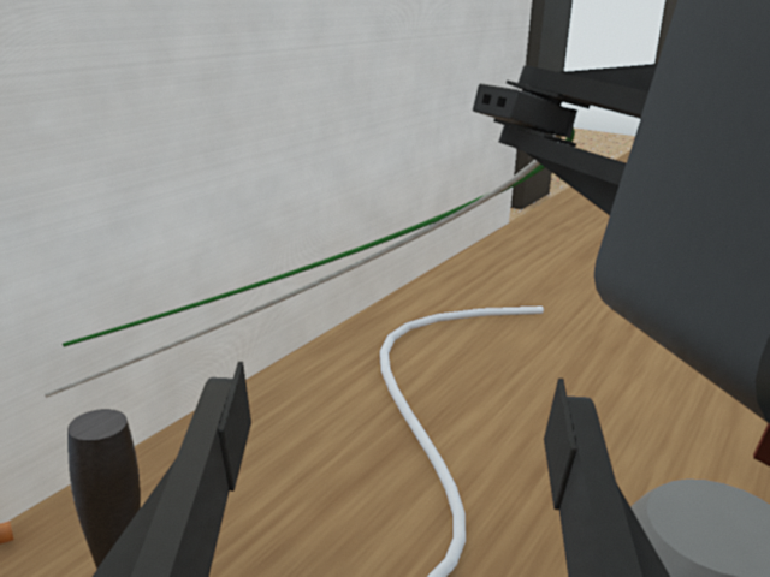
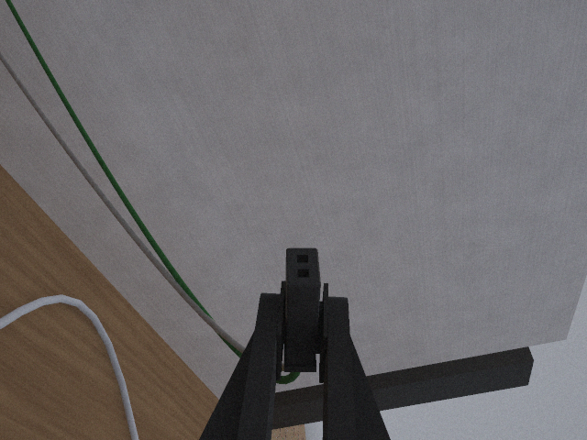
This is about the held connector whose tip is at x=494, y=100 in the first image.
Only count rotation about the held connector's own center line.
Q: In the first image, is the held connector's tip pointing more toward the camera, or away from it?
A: Toward

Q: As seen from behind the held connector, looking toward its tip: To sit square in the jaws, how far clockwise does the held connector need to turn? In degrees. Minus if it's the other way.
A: -5

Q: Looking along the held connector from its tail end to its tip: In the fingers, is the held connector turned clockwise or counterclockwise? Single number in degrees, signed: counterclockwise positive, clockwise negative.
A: -5
